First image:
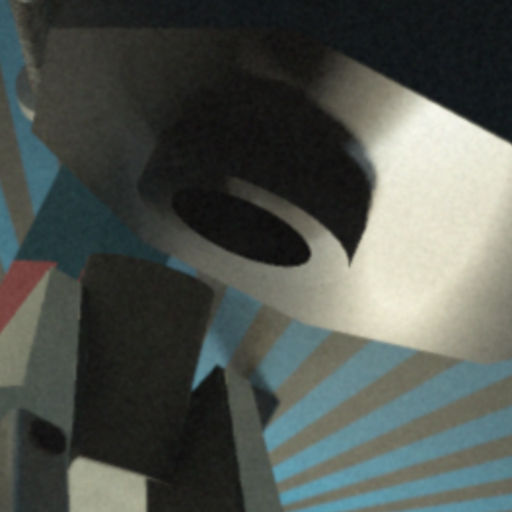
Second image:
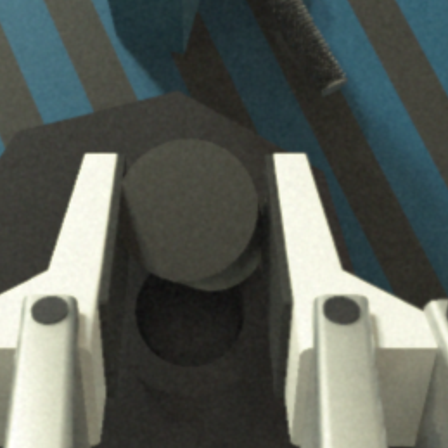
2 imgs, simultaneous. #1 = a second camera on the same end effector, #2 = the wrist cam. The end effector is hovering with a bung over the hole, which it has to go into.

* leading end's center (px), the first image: (151, 276)
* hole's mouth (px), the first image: (240, 229)
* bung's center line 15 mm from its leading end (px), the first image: (122, 375)
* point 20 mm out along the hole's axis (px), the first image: (179, 360)
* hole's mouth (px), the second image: (190, 310)
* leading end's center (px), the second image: (212, 236)
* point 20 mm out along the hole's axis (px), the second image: (189, 303)
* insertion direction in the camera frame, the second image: [0.00, 0.21, 0.98]
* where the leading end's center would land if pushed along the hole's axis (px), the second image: (211, 243)
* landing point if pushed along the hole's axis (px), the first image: (174, 227)

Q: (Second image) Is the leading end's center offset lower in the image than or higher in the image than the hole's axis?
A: higher

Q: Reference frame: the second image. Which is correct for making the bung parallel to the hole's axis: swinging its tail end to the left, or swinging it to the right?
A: right

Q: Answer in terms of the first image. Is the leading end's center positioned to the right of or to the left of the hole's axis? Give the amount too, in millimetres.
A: 8.4 mm left

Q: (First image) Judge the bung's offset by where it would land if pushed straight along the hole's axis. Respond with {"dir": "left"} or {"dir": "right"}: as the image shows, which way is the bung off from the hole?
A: {"dir": "left"}
